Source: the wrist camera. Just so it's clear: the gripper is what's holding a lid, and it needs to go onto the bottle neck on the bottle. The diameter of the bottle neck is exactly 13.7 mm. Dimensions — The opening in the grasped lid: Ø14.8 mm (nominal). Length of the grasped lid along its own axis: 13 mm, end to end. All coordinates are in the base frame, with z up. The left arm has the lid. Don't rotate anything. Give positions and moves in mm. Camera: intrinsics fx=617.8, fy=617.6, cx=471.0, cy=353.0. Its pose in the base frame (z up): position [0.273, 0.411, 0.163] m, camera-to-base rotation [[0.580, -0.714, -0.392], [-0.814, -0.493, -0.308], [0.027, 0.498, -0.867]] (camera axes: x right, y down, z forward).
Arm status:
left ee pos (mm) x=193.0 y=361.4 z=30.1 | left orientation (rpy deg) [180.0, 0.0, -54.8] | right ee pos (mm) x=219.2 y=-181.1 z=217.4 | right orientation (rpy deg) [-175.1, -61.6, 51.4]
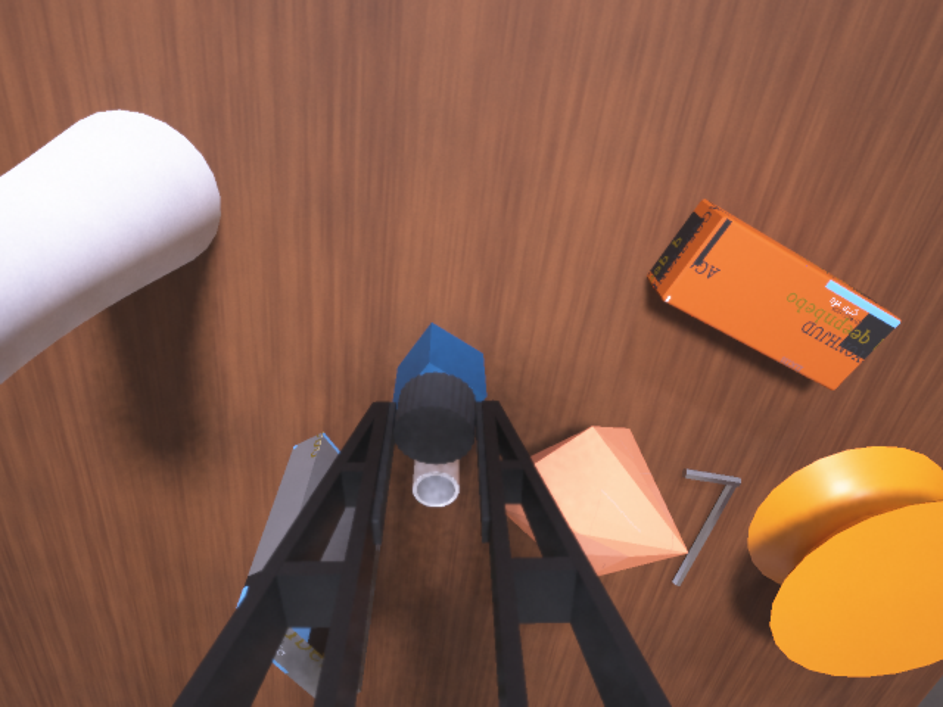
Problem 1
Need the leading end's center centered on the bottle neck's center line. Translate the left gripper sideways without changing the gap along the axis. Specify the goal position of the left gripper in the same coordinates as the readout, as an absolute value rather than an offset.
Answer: x=165.8 y=343.8 z=30.1
